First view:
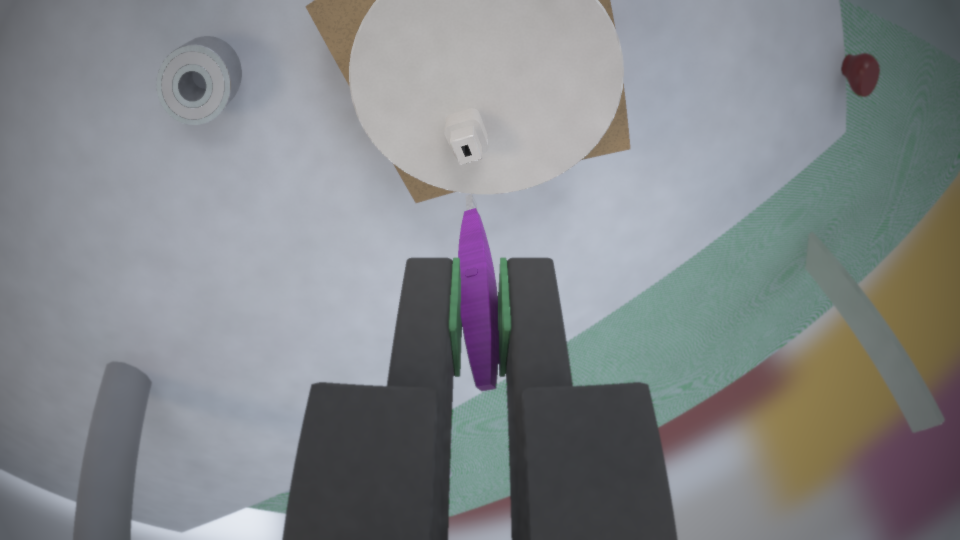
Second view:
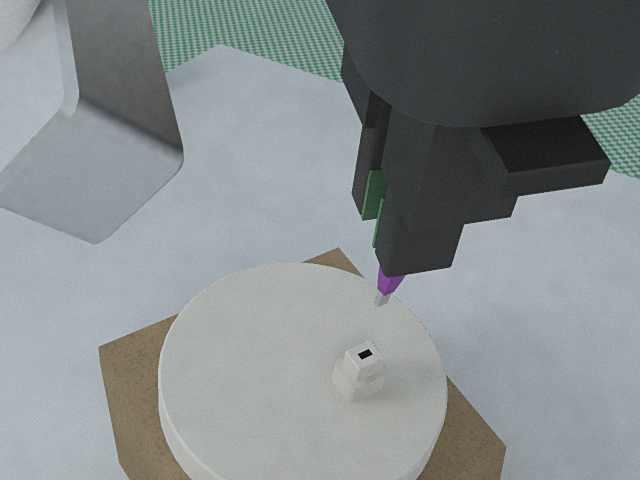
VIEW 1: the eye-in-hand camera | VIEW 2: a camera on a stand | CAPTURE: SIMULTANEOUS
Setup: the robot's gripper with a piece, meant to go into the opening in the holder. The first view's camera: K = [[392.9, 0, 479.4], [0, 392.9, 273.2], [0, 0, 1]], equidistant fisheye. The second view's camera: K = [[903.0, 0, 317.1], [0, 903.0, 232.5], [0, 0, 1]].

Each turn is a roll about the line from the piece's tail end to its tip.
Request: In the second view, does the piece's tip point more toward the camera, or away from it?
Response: away
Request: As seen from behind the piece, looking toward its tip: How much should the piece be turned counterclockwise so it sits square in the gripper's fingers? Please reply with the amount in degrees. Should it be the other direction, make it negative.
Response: -19.3
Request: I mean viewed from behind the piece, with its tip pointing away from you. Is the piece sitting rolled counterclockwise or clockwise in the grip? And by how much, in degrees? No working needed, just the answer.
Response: counterclockwise, 19.3°
